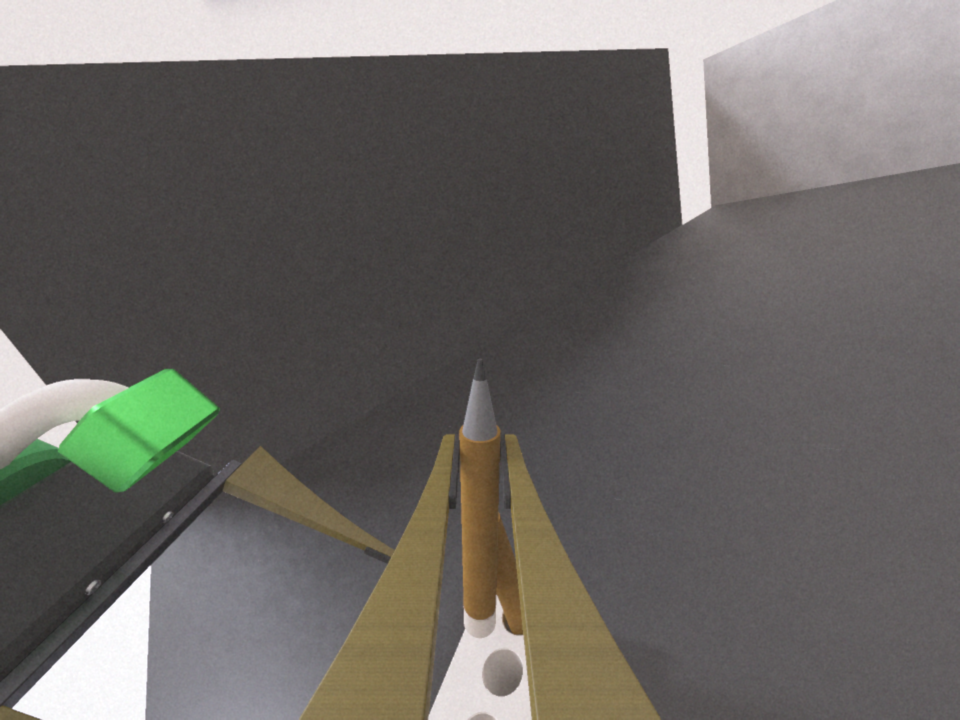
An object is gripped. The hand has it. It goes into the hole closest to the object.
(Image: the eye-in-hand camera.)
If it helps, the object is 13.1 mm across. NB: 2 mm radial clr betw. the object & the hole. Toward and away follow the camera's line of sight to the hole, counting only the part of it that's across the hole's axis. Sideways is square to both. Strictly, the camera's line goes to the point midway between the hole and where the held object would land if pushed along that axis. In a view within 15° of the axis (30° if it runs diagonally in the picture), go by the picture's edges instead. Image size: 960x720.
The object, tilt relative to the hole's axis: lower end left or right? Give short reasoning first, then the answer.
Lower end at (480, 623)
50 mm back along its center line: (480, 532)
If it were straight, that would be at (441, 536)
The difference has a component of 36.4 px right
At about 2.83 px/mm, that's 36.4 / 2.83 = 12.9 mm
Its rear end leans asin(12.9 / 50) = 15° that way, so its lower end points left
Final answer: Left
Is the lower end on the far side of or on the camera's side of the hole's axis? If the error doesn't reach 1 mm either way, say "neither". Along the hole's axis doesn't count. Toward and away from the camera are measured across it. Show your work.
Lower end at (480, 623), hole at (502, 671)
Gap along the axis ≈ 21.7 mm
Pushed straight in, it lands at (493, 654)
Its miss has a component of 18.9 px away from the camera
Scale that way ≈ 2.46 px/mm
Offset = 18.9 / 2.46 = 7.7 mm
Final answer: Far side
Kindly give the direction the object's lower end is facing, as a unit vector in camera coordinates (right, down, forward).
[0.00, 0.92, 0.38]
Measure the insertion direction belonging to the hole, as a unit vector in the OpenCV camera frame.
[0.28, 0.89, 0.37]
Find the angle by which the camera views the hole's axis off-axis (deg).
31°
